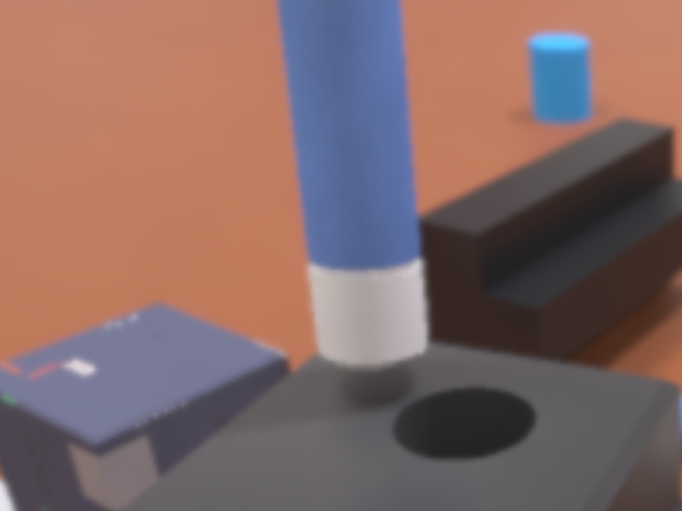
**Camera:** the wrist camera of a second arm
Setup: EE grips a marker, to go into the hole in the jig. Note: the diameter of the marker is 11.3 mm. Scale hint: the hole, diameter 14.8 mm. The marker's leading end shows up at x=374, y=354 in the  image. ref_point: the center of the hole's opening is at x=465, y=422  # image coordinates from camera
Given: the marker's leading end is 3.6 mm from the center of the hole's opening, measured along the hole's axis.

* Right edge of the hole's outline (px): x=535, y=413
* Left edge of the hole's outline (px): x=392, y=431
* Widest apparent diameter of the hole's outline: 144 px
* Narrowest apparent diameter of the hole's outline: 72 px
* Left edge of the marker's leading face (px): x=329, y=357
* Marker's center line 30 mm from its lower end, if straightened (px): x=331, y=78
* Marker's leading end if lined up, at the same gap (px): x=461, y=392
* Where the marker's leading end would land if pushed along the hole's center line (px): x=378, y=382
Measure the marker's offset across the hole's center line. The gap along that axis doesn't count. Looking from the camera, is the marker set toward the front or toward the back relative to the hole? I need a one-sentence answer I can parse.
It is set toward the back.
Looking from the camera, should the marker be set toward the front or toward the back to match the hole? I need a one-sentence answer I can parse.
It should be set toward the front.
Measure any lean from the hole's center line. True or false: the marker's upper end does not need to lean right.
true
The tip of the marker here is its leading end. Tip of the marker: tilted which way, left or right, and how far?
3° to the left
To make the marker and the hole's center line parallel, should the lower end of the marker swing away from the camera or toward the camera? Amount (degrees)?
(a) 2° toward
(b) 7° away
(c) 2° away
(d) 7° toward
b
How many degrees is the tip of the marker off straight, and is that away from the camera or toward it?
7°, toward the camera
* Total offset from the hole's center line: 13.6 mm
